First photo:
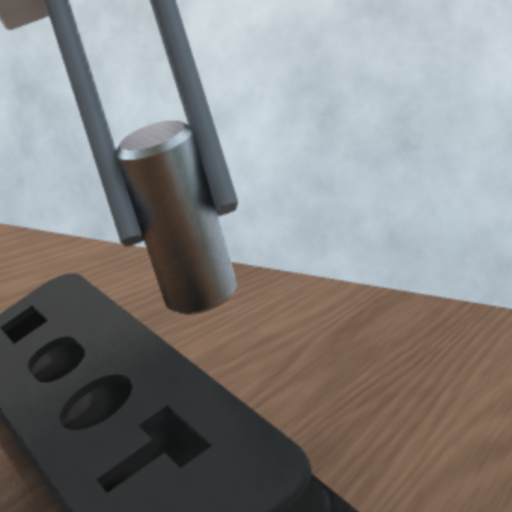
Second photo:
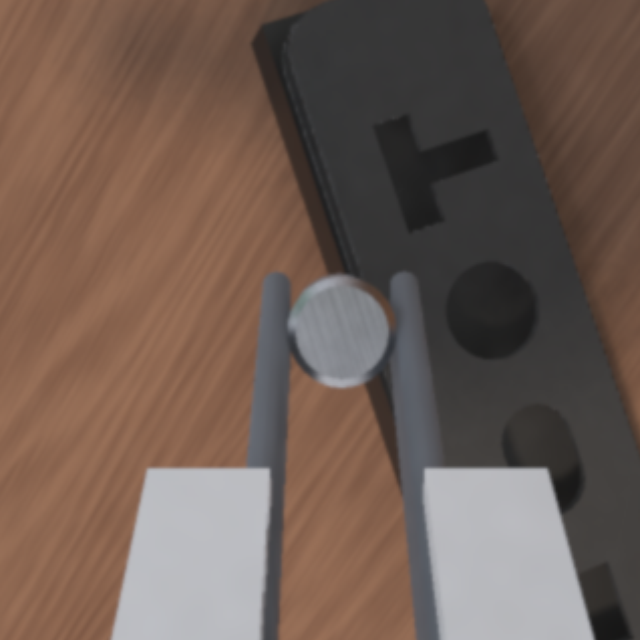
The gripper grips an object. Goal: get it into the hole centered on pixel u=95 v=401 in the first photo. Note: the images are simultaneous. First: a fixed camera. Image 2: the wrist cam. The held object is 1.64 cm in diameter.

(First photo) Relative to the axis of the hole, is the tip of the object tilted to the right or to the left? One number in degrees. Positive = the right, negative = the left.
-10
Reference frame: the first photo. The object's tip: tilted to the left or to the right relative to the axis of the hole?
Left
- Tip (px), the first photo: [201, 297]
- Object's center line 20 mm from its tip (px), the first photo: [177, 216]
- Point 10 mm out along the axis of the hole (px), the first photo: [74, 369]
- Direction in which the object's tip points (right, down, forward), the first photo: [0.32, 0.80, 0.51]
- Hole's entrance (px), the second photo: [493, 310]
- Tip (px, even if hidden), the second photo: [338, 319]
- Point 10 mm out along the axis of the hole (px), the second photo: [509, 312]
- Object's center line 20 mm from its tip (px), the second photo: [340, 325]
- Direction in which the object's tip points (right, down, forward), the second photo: [0.00, 0.08, 1.00]
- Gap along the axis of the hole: 12 mm
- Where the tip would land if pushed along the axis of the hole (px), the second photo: [327, 316]
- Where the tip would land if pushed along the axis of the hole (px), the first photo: [223, 337]
